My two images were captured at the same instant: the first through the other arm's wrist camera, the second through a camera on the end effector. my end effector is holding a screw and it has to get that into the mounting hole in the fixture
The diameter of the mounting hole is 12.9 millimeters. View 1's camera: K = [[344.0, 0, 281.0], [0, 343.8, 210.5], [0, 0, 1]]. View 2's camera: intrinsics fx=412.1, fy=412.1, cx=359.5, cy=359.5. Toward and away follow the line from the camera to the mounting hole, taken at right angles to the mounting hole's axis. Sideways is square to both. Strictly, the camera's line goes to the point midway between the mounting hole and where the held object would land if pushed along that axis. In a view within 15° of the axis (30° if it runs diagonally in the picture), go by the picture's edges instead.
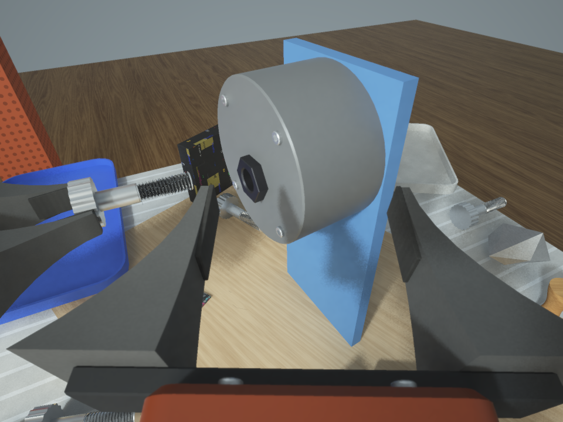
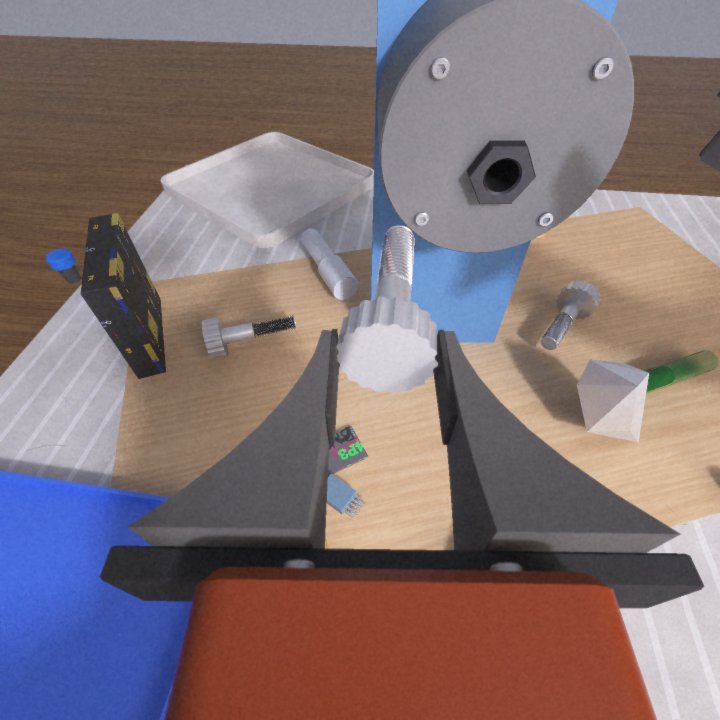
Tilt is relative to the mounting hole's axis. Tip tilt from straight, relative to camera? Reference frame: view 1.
4.0° toward the camera.
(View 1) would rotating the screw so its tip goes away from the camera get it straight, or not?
yes
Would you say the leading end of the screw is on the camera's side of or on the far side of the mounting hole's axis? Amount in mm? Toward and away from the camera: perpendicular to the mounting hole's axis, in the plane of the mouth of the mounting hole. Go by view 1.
41 mm to the far side
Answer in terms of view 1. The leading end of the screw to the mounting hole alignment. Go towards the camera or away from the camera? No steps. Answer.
Towards
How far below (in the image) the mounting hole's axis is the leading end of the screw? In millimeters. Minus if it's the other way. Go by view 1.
-10
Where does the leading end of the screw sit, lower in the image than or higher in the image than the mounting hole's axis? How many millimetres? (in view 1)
10 mm higher
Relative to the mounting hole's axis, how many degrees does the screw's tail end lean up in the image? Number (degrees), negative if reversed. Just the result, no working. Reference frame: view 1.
5.2
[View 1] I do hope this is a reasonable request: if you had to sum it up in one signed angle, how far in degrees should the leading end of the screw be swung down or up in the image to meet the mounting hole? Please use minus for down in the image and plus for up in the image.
+5.2°
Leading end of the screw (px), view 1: [190, 180]
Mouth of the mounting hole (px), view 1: [247, 180]
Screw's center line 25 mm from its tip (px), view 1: [149, 190]
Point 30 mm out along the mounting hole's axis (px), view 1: [194, 199]
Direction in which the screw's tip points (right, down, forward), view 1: [0.90, -0.26, 0.35]
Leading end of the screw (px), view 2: [399, 238]
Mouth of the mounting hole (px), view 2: [502, 177]
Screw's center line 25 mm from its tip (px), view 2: [394, 278]
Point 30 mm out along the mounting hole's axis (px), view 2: [520, 219]
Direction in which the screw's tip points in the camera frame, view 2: [0.12, -0.74, 0.67]
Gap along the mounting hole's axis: 20 mm
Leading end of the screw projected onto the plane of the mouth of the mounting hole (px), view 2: [396, 211]
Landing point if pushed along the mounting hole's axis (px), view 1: [220, 170]
